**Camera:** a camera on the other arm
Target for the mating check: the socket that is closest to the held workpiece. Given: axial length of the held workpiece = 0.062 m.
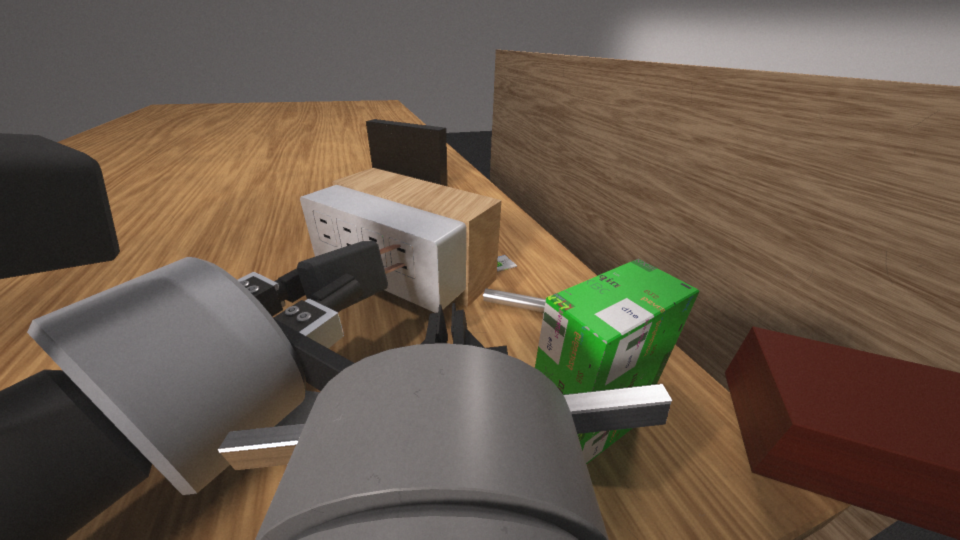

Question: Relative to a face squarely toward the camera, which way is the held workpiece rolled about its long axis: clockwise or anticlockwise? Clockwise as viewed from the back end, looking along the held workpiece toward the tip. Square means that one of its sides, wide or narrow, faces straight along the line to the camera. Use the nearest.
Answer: clockwise

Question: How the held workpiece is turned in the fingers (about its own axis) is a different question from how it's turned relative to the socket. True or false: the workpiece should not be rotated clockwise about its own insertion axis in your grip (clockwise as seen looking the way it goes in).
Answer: False

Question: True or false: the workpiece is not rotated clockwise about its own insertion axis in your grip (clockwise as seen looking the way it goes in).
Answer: True

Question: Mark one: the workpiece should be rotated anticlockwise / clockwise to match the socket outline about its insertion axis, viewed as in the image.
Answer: clockwise

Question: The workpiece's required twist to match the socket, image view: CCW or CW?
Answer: CW

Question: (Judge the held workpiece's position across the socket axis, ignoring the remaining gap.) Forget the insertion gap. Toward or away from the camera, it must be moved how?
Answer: Away from the camera

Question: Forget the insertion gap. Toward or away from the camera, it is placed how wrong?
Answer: Too much toward the camera

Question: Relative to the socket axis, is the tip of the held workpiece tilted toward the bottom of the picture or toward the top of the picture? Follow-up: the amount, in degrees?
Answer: down, 8°
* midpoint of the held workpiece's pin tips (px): [400, 254]
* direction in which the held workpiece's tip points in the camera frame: [0.60, -0.34, 0.73]
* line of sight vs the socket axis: 53°
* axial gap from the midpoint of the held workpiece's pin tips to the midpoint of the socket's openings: 1.5 mm
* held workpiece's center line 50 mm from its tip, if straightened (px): [337, 293]
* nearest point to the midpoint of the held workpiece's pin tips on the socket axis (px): [400, 259]
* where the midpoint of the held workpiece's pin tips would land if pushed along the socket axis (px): [401, 253]
